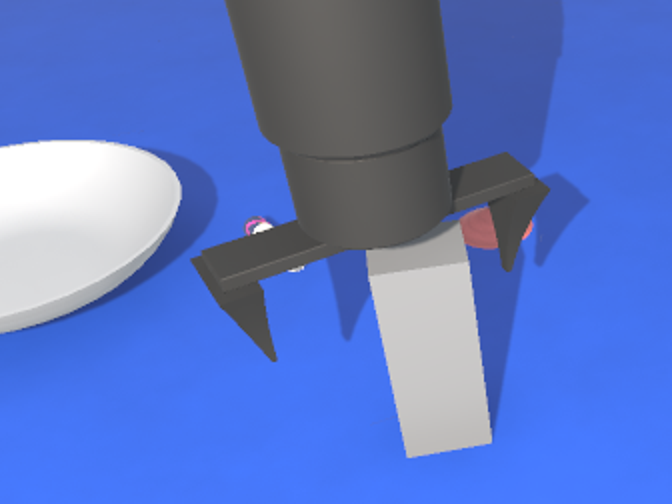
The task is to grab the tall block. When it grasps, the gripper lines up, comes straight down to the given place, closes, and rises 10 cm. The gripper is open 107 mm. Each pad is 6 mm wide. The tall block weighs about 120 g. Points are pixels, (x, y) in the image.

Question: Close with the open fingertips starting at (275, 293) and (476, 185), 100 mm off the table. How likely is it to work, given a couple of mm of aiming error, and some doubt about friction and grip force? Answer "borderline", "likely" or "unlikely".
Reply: unlikely
